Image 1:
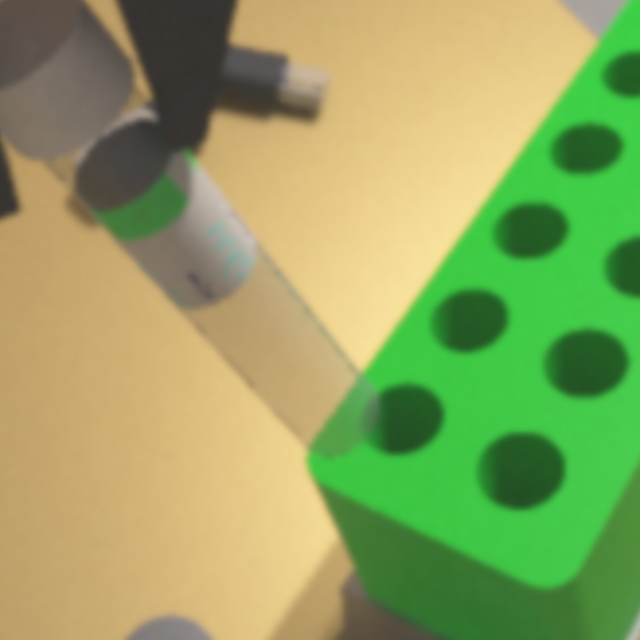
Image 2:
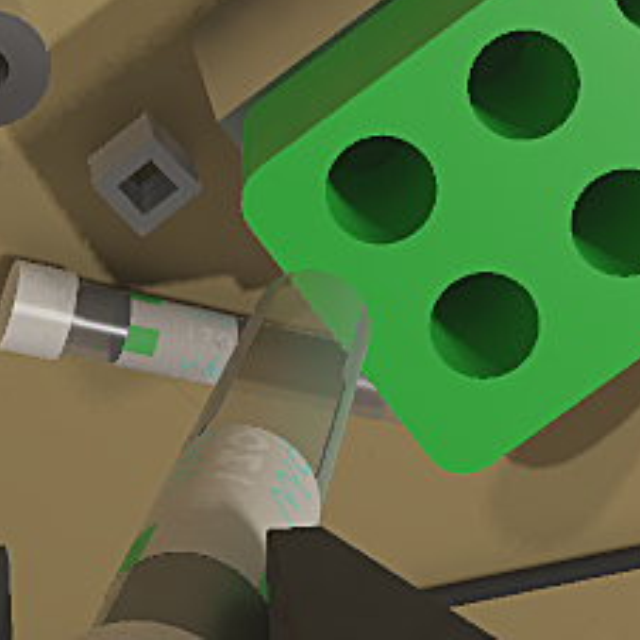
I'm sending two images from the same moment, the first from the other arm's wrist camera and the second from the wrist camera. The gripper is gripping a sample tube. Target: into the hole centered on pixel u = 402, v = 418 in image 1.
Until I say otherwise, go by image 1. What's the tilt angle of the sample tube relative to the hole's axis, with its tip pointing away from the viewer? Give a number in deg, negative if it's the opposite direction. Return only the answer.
1.1
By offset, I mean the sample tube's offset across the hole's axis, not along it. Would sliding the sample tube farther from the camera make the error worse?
No
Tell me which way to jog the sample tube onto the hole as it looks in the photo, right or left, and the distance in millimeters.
Right, 11.1 millimeters
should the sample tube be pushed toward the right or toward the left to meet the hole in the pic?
toward the right
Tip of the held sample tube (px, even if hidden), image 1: (340, 418)
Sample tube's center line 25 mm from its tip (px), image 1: (280, 348)
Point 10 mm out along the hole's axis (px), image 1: (392, 390)
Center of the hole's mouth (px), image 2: (381, 190)
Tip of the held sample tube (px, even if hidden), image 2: (312, 323)
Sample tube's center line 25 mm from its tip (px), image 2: (283, 398)
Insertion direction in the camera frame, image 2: [-0.02, -0.11, 0.99]
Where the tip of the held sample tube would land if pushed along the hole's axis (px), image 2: (306, 267)
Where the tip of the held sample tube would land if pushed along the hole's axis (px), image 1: (369, 489)
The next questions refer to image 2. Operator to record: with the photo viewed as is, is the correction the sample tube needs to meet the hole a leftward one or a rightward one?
Rightward
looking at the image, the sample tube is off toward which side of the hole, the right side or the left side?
the left side
